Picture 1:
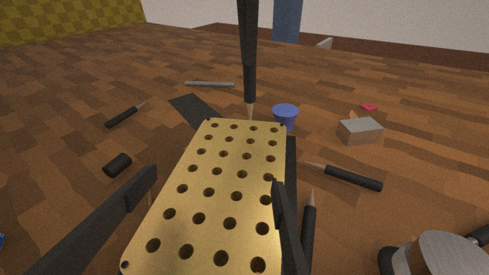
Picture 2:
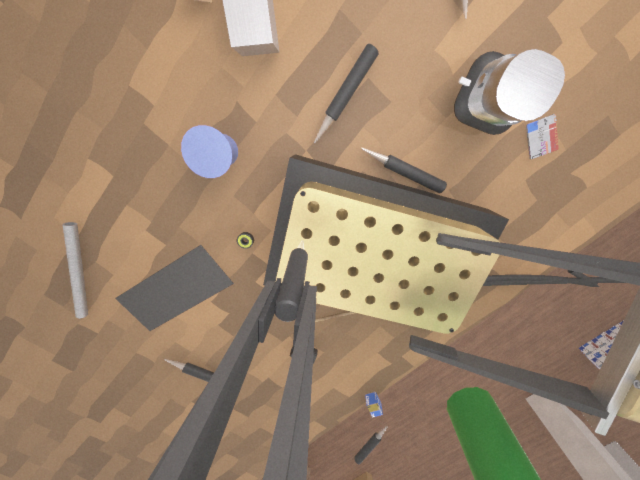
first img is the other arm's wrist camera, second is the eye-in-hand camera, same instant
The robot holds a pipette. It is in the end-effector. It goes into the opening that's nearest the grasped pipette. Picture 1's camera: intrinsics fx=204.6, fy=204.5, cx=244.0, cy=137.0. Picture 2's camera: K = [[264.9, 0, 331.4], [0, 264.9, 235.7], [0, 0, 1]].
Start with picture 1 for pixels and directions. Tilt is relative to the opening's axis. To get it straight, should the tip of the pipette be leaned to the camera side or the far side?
Lean it 2° to the camera side.

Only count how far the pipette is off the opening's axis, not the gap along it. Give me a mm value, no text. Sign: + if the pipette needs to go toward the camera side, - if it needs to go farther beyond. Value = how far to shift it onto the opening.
2.2

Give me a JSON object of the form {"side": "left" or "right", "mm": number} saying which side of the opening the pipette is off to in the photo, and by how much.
{"side": "left", "mm": 3.5}

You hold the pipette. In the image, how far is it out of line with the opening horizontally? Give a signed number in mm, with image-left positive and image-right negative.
+3.5 mm

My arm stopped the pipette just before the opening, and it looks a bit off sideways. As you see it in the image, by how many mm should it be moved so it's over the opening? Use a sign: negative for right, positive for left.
-3.5 mm
